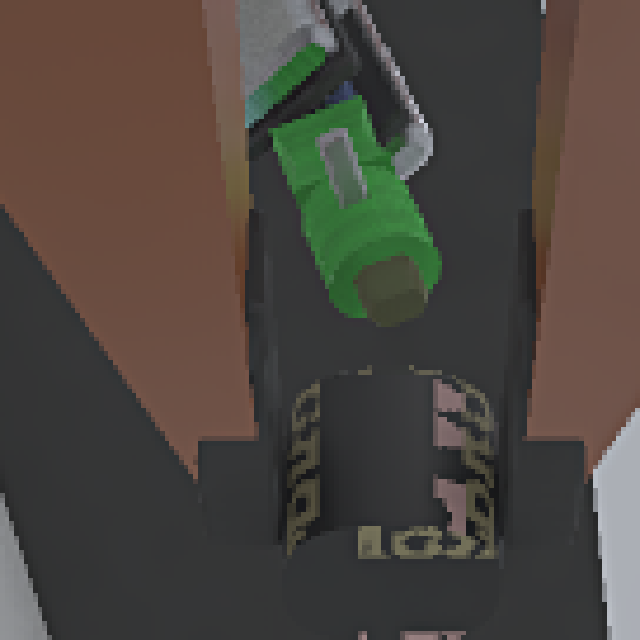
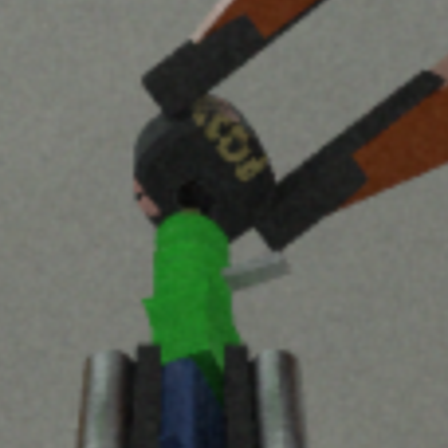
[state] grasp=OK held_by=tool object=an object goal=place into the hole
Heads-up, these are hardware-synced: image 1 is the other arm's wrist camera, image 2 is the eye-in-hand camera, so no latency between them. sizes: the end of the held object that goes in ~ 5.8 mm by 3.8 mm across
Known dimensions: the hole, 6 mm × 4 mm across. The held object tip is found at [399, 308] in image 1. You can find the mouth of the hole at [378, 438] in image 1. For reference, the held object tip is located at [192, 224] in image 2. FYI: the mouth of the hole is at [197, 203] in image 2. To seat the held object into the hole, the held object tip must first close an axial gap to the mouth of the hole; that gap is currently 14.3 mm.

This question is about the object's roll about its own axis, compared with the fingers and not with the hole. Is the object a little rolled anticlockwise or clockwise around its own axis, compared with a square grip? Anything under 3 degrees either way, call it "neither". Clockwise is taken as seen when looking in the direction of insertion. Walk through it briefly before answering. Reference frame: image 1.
Across its tip, its midline runs from [374, 318] to [424, 298]
Square in the fingers, that would run from [379, 325] to [419, 291]
So it's rolled about 23° anticlockwise
So: Anticlockwise
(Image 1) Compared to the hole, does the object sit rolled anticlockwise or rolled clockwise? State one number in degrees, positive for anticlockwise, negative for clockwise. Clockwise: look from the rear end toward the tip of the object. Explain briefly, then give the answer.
Across its tip, its midline runs from [374, 318] to [424, 298]
Matched to the hole, that would run from [373, 313] to [425, 303]
So it's rolled about 14° clockwise
So: -14
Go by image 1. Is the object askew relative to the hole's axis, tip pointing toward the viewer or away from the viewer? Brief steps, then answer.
Tip at [399, 308]
30 mm back along its center line: [322, 136]
If it were straight, that would be at [398, 68]
The difference has a component of 55.0 px away from the viewer
At about 7.48 px/mm, that's 55.0 / 7.48 = 7.4 mm
Its rear end leans asin(7.4 / 30) = 14° that way, so its tip points toward the viewer
So: Toward
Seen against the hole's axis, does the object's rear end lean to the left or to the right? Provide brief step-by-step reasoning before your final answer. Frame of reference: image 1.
Tip at [399, 308]
30 mm back along its center line: [322, 136]
If it were straight, that would be at [398, 68]
The difference has a component of 76.3 px to the left
At about 10.26 px/mm, that's 76.3 / 10.26 = 7.4 mm
Its rear end leans asin(7.4 / 30) = 14° that way, so its tip points to the right
So: Left
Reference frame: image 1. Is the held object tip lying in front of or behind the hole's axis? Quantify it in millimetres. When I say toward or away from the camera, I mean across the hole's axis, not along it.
Behind, 0.2 mm
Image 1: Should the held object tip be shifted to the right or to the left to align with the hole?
Left
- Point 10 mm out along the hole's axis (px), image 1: [378, 345]
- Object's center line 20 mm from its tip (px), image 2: [192, 336]
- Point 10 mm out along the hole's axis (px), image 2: [201, 224]
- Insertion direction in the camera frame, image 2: [-0.05, -0.29, 0.96]
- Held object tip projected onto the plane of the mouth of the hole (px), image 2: [187, 193]
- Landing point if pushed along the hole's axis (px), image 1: [399, 440]
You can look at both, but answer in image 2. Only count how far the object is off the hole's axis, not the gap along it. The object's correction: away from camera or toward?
Away from the camera.
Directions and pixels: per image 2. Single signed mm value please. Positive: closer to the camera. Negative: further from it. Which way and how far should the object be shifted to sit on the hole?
-1.5
